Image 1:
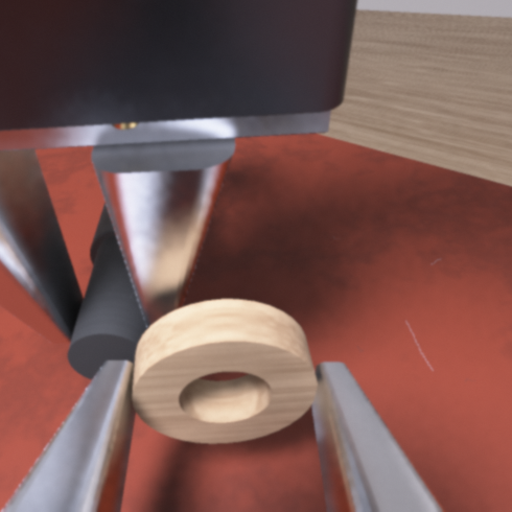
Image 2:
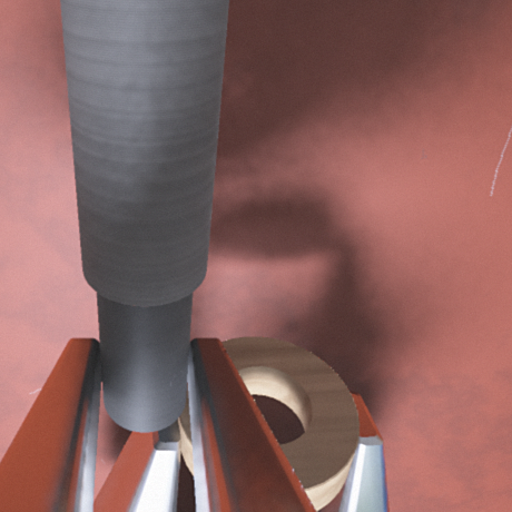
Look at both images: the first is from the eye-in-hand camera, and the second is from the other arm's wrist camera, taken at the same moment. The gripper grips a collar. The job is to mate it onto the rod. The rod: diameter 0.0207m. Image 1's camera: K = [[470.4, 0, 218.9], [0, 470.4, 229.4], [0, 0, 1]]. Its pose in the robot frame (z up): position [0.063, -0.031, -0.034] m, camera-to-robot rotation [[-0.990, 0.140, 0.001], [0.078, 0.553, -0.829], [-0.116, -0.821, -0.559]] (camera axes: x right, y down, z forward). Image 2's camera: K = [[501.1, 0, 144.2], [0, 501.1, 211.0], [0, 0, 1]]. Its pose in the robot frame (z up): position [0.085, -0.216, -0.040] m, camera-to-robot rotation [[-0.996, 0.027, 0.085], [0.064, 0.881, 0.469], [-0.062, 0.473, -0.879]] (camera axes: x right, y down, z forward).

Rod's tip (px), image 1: [107, 359]
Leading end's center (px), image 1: [222, 356]
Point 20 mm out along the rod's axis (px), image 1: [92, 432]
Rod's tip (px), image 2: [144, 395]
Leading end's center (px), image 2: [265, 402]
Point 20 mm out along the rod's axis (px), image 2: [144, 444]
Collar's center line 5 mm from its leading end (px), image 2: [263, 414]
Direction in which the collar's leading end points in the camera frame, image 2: [-0.05, -0.83, -0.56]
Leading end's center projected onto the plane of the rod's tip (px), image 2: [266, 398]
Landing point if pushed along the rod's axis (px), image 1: [222, 351]
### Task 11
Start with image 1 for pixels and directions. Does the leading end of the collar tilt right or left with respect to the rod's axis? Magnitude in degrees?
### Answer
3° left
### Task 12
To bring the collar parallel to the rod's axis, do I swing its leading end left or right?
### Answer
Right
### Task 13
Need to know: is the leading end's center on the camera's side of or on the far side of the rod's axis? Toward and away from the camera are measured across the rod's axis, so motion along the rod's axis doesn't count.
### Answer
Camera's side
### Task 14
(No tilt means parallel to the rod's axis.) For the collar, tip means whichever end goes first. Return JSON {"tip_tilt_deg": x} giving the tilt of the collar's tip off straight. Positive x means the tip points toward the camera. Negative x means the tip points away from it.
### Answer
{"tip_tilt_deg": 2}
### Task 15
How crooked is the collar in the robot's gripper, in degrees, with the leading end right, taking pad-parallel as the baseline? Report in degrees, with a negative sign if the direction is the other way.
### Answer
-4
